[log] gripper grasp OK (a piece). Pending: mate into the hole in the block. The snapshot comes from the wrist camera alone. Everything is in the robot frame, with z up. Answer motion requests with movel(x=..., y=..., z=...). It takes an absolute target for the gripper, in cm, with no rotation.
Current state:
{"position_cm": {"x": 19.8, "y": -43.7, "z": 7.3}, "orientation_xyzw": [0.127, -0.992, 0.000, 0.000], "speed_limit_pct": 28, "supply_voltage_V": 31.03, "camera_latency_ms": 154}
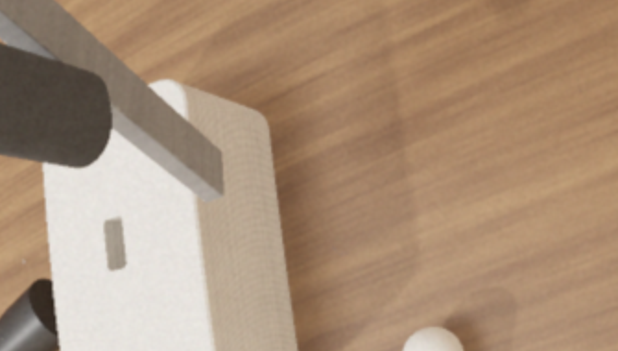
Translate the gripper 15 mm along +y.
movel(x=19.8, y=-42.2, z=7.3)
